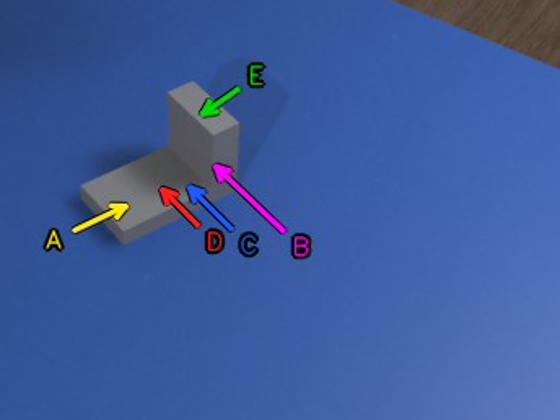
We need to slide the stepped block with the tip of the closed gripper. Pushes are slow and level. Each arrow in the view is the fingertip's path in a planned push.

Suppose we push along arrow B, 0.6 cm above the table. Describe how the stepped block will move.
It slides, and turns counterclockwise by about 30° (seen from above).
